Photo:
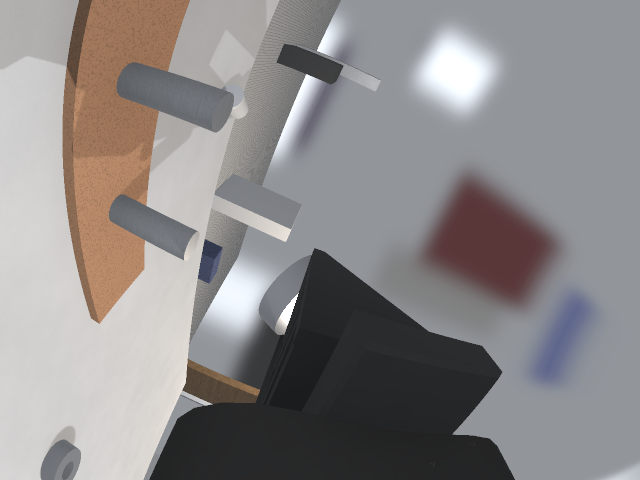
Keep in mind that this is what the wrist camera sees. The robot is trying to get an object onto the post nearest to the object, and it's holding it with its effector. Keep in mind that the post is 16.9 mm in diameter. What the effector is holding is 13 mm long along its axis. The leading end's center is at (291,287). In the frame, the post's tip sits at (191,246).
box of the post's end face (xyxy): [183, 231, 199, 261]
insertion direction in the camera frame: [-0.91, -0.41, -0.11]

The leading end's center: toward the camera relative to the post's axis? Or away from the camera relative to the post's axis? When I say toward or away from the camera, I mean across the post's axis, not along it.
away

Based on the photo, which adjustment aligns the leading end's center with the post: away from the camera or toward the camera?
toward
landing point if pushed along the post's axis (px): (196,244)
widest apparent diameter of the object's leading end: 85 px
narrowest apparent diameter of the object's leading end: 31 px

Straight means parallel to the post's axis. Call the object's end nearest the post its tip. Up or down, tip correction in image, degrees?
Down 20.2°

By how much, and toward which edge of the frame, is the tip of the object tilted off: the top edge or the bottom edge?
20.2° toward the top edge
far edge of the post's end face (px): (195,248)
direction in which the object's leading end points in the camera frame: [-0.70, -0.60, 0.40]
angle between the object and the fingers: 57.1°

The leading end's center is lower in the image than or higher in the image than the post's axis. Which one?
higher

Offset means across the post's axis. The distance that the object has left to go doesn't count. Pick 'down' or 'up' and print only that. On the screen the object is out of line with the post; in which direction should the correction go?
down

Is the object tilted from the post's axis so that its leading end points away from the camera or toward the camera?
away

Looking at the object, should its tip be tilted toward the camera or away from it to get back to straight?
toward
